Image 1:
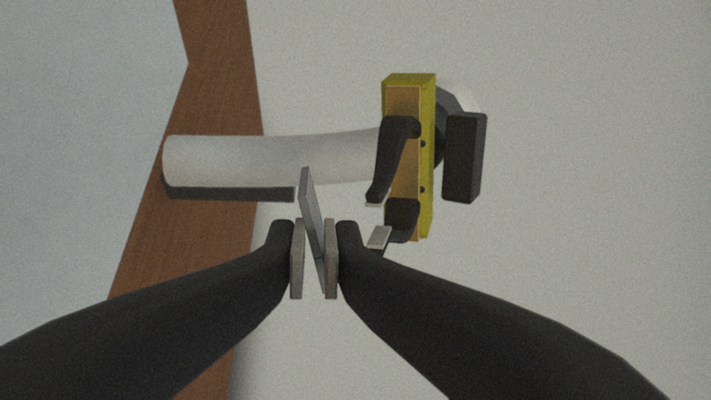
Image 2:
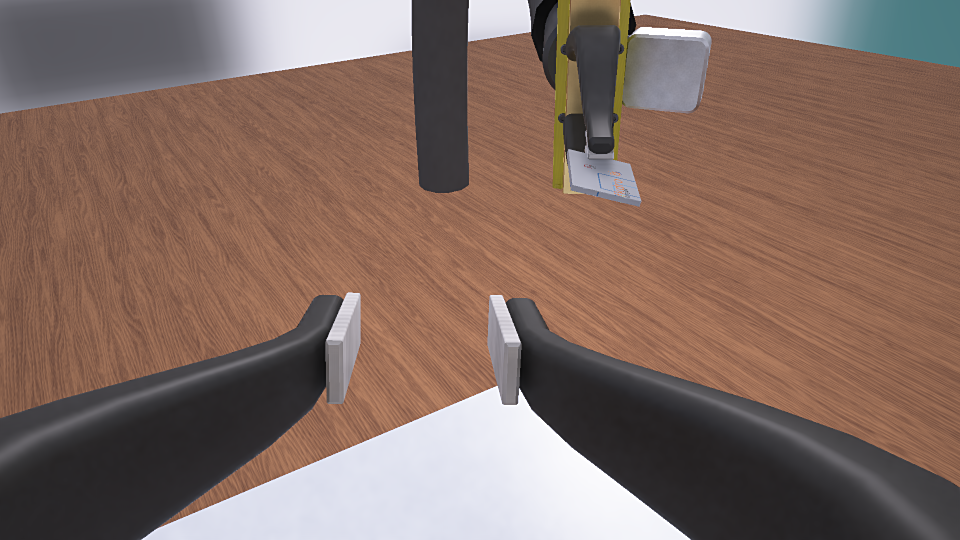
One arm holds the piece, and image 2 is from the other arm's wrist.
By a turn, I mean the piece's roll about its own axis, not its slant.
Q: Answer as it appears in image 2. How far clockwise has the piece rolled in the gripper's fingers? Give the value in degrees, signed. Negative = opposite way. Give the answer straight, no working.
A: 14.7
